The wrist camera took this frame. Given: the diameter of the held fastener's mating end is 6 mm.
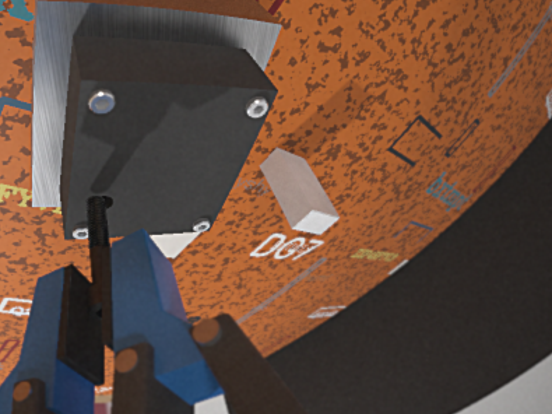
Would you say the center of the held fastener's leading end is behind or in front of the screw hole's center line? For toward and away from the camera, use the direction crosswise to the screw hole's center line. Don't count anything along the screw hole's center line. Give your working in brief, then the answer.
Tip at (95, 201), screw hole at (102, 203)
Gap along the axis ≈ 2.8 mm
Pushed straight in, it lands at (94, 194)
Its miss has a component of 9.7 px toward the viewer
Scale that way ≈ 2.04 px/mm
Offset = 9.7 / 2.04 = 4.8 mm
Final answer: In front

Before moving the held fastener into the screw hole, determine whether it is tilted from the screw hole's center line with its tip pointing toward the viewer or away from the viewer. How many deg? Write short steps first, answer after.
If it were straight, the held fastener would be seen about 51° from end-on
It's seen about 47° from end-on
Its rear end leans 51 - 47 = 4° toward the viewer, so its tip points away from the viewer
Final answer: 4° away

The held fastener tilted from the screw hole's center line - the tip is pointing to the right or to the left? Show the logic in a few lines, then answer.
Tip at (95, 201)
20 mm back along its center line: (100, 256)
If it were straight, that would be at (105, 258)
The difference has a component of 4.2 px to the left
At about 3.73 px/mm, that's 4.2 / 3.73 = 1.1 mm
Its rear end leans asin(1.1 / 20) = 3° that way, so its tip points to the right
Final answer: Right

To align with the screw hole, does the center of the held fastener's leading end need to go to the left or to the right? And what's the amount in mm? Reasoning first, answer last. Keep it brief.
Tip at (95, 201), screw hole at (102, 203)
Gap along the axis ≈ 2.8 mm
Pushed straight in, it lands at (94, 194)
Its miss has a component of 6.8 px to the left
Scale that way ≈ 3.24 px/mm
Offset = 6.8 / 3.24 = 2.1 mm
Final answer: 2.1 mm right

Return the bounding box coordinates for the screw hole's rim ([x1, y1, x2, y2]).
[91, 196, 113, 210]

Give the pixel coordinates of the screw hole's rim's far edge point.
(103, 209)

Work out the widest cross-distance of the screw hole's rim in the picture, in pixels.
22

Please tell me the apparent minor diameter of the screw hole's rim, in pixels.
14

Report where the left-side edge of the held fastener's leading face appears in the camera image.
(85, 203)

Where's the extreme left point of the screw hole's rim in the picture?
(91, 205)

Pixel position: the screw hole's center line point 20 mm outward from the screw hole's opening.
(112, 257)

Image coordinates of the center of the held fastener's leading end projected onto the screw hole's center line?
(103, 210)

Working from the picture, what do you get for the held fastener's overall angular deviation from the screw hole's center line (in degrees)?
5
